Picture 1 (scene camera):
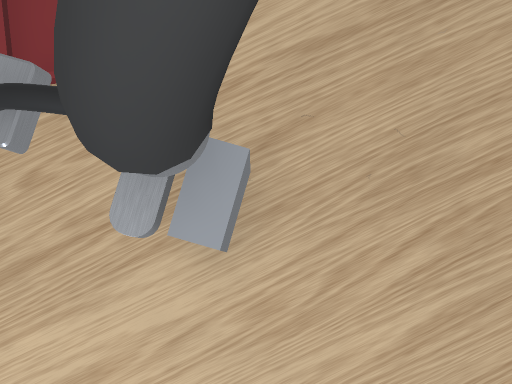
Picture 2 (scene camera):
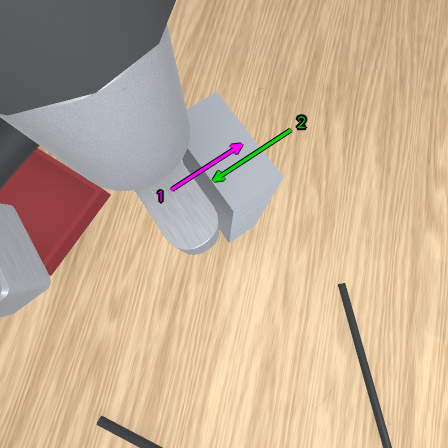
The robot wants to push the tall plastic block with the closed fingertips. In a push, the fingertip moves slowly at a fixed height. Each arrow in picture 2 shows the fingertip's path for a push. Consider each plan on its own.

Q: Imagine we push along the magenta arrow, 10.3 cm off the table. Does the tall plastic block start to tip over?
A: Yes.

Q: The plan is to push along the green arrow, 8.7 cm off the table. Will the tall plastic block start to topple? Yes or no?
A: Yes
